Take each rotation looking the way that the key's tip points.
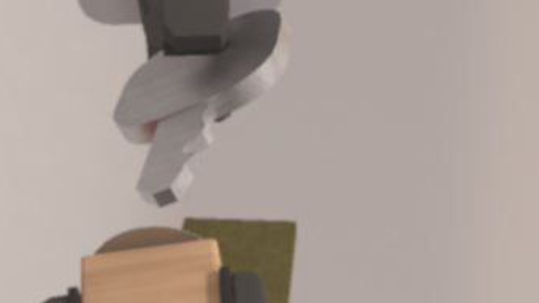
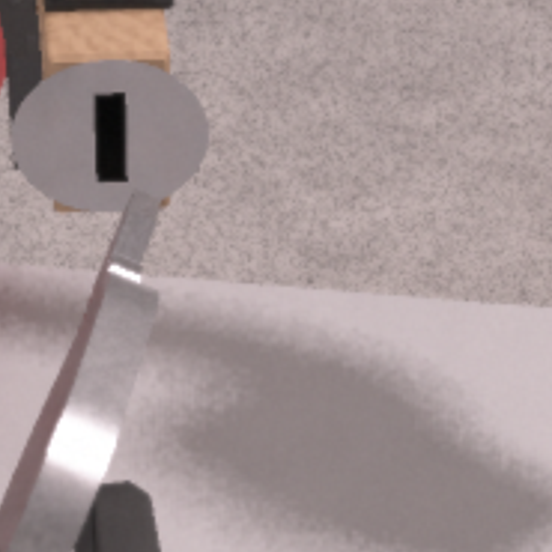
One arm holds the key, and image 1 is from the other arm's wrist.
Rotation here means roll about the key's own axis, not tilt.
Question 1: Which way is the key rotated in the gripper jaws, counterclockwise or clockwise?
Clockwise
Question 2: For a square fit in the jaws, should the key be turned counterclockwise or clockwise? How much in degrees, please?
29° counterclockwise
